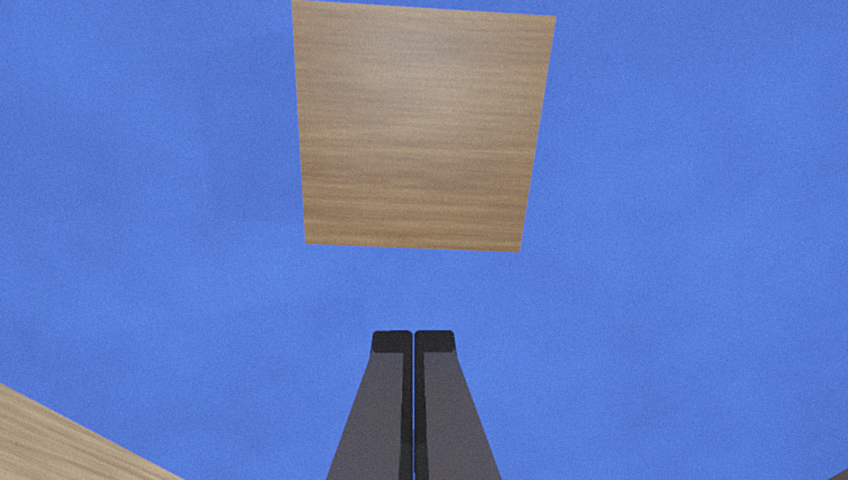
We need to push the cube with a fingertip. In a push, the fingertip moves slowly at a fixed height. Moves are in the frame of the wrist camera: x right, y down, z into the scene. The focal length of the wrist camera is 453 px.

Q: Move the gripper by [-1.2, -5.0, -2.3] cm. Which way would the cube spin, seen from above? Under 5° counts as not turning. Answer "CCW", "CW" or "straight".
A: CW
